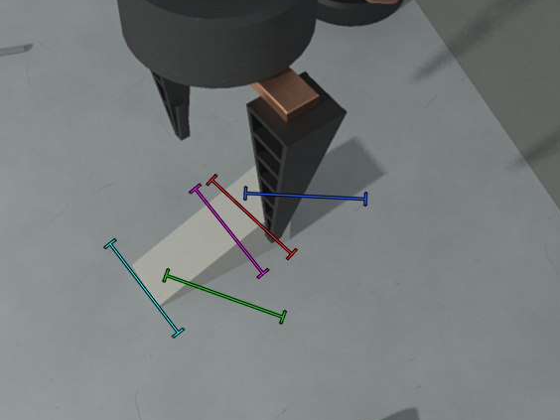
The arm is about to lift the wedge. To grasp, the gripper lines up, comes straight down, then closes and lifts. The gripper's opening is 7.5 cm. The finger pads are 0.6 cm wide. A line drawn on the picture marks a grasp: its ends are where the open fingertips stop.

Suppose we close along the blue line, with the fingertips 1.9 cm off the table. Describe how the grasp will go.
A finger hits the wedge on the way in.
